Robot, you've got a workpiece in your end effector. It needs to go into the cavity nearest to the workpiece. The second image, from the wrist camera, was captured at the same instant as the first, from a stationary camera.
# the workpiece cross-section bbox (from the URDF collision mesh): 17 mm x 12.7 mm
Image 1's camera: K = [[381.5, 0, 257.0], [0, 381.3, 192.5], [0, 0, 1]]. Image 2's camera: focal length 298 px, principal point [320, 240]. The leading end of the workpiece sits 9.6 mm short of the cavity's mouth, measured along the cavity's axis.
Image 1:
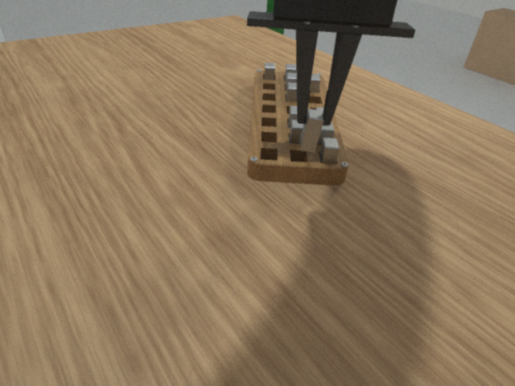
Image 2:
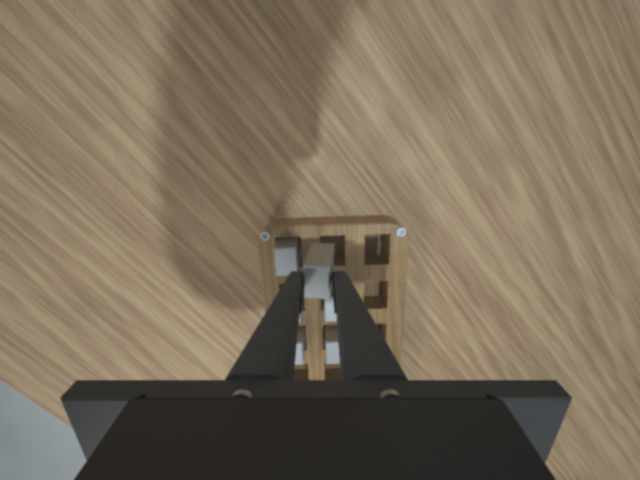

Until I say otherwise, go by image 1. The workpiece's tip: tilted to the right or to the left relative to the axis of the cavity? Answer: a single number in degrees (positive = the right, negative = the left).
-6

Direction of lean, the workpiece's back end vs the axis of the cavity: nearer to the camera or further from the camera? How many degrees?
Further, 1 degree
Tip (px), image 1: [306, 147]
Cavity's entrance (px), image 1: [298, 155]
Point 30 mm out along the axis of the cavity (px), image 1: [302, 125]
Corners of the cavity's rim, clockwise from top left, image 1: [289, 149], [306, 150], [307, 162], [290, 161]
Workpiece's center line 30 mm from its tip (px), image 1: [315, 116]
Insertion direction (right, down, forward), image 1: [-0.06, 0.79, 0.61]
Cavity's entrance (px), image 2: [332, 251]
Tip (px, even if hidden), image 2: [323, 256]
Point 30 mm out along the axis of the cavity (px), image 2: [335, 272]
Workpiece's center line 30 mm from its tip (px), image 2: [317, 281]
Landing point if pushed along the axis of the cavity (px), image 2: [323, 250]
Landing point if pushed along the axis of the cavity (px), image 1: [305, 156]
